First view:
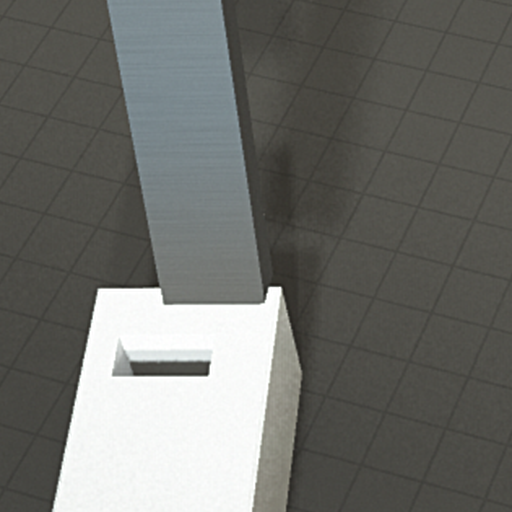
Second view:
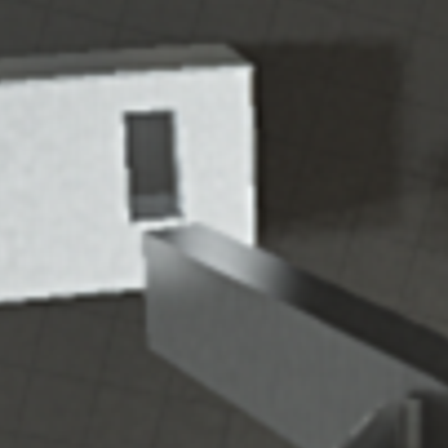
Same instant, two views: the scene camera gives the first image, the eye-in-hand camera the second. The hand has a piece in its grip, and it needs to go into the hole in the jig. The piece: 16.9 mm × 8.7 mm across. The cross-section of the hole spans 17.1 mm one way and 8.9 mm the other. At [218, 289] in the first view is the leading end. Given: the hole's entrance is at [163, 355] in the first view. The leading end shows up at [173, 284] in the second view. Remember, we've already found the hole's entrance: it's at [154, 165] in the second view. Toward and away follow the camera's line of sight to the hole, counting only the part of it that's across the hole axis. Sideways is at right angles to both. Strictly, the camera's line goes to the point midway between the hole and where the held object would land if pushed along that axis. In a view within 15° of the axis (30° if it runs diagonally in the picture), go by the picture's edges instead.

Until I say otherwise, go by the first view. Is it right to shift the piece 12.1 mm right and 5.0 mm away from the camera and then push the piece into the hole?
Not yet. That move goes the wrong way. Swing the piece's back end 6° left and 16° towards the camera, pivoting on its leading end. Shift the piece 12.1 mm left and 5.0 mm away from the camera. Then slide it straight in.
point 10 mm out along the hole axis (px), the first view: [152, 321]
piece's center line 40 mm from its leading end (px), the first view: [184, 77]
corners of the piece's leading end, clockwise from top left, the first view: [173, 275], [272, 274], [265, 304], [163, 305]
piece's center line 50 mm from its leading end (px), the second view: [357, 387]
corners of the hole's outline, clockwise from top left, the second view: [122, 111], [182, 107], [186, 218], [128, 223]
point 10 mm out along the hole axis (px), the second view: [162, 179]
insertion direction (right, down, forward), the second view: [-0.27, -0.35, 0.90]
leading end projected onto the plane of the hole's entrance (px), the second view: [157, 250]
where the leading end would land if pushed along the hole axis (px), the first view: [237, 356]
